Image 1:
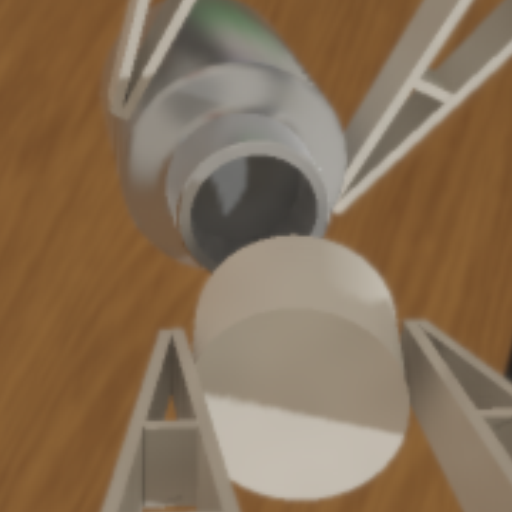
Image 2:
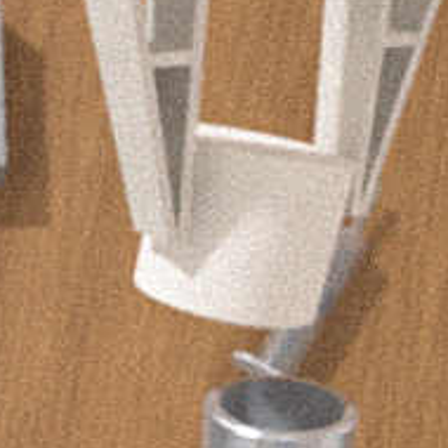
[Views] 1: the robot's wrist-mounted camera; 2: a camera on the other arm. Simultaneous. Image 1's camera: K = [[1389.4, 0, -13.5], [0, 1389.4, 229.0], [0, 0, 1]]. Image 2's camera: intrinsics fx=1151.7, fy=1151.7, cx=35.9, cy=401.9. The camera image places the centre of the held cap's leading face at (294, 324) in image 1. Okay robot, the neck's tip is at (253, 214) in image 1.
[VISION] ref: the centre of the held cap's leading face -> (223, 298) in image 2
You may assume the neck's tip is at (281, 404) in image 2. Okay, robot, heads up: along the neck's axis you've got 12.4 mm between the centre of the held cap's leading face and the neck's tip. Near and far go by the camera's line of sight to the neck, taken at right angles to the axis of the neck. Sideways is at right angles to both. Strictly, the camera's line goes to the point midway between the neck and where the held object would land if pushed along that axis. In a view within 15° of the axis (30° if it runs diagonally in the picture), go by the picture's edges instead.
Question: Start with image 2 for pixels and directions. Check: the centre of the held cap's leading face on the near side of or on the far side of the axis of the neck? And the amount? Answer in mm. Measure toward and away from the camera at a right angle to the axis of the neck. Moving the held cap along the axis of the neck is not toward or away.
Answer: 5.9 mm to the far side

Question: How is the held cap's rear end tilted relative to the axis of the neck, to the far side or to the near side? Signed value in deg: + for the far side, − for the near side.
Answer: 6

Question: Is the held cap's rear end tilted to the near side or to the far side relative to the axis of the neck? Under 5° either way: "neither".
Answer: Far side

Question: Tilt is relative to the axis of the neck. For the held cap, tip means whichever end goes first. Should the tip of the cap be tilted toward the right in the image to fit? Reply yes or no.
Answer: yes
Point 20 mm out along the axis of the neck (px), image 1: (283, 278)
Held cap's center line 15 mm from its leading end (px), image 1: (295, 380)
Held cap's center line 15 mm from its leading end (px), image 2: (250, 190)
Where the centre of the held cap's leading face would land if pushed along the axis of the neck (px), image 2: (217, 381)
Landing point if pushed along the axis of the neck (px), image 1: (275, 282)

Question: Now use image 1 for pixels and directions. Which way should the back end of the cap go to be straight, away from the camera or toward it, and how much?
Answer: Away from the camera, 5 degrees.

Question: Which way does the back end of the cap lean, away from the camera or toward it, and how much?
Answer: Toward the camera, 5 degrees.

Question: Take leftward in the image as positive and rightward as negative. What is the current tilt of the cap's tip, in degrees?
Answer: -10°

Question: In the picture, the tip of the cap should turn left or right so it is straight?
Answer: left
